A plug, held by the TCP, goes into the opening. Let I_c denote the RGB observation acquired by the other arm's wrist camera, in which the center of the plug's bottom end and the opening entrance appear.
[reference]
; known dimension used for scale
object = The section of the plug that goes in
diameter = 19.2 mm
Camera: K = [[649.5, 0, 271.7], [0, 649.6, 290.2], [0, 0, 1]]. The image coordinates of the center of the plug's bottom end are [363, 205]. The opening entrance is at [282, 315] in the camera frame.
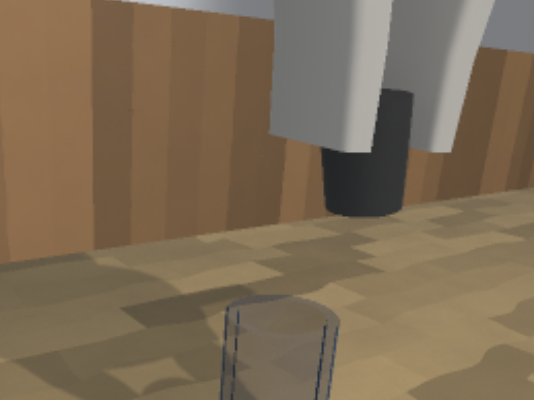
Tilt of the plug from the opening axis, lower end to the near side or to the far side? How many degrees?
5 degrees to the far side
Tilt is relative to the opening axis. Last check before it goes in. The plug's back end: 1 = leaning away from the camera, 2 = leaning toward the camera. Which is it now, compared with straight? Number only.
2
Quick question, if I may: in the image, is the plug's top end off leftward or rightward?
It is off 7° leftward.
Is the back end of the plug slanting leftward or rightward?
It slants leftward.
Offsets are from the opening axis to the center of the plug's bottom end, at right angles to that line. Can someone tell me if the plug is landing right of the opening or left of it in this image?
It's landing right of it.
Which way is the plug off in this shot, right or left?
It's off to the right.
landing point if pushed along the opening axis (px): [350, 297]
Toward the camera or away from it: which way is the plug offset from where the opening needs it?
Away
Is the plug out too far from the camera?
Yes
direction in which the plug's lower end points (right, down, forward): [0.04, 0.91, 0.42]
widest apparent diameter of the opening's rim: 90 px
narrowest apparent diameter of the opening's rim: 34 px
